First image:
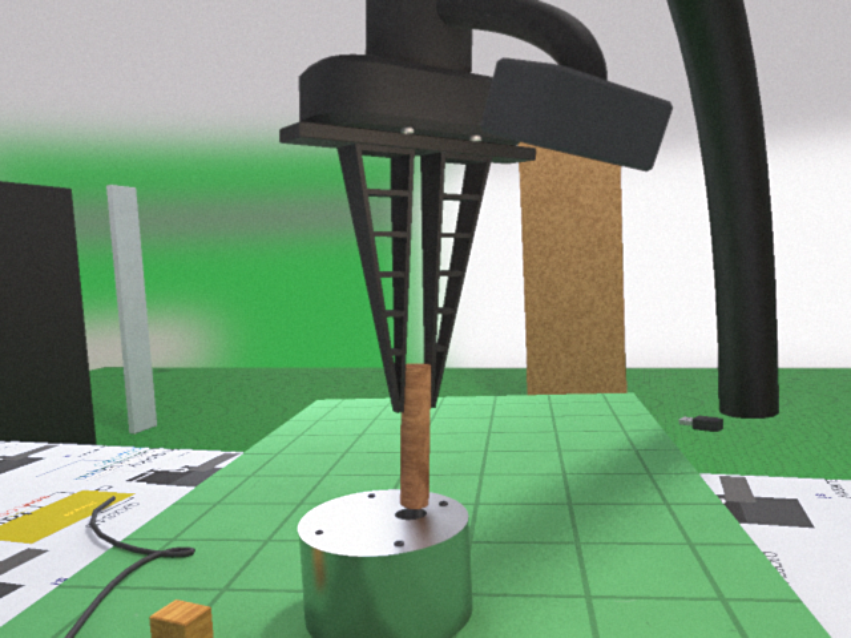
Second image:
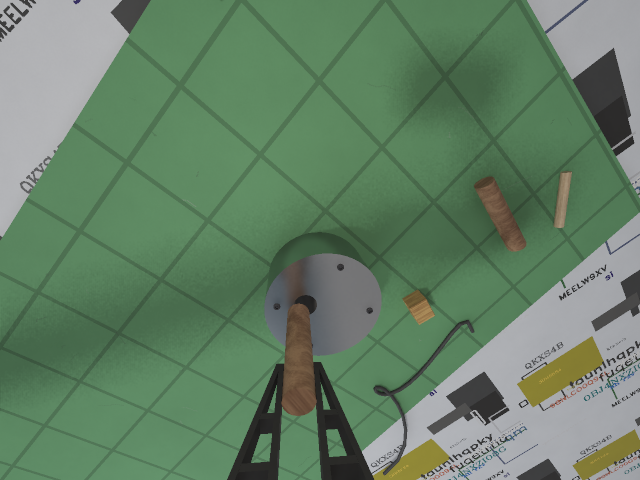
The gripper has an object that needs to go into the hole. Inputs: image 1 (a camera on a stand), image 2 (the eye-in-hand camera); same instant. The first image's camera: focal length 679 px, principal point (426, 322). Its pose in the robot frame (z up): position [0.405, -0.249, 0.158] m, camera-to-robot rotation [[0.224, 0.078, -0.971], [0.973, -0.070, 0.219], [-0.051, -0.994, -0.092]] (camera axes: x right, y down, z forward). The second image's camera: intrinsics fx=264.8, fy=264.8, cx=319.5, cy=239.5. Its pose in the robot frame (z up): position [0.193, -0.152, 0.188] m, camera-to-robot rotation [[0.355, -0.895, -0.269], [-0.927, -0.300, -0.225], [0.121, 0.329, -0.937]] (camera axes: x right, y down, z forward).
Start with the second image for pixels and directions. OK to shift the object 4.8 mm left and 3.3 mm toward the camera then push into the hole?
Not yet. That move goes the wrong way. Swing the object's back end 2° right and 3° away from the camera, pivoting on its leading end. Shift the object 4.8 mm right and 3.3 mm toward the camera. Then slide it straight in.
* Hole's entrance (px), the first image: (410, 513)
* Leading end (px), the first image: (414, 503)
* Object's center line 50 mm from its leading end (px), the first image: (415, 398)
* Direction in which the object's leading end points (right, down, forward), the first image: [-0.01, 0.99, 0.12]
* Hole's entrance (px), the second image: (305, 305)
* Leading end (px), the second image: (298, 313)
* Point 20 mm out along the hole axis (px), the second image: (307, 325)
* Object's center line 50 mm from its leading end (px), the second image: (298, 373)
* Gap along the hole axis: 2.8 mm
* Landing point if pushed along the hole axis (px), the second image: (298, 310)
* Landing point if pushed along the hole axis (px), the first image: (414, 509)
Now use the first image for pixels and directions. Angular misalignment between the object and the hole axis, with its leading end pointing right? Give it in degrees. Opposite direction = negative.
-4
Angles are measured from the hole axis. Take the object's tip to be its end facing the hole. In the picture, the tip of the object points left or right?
left
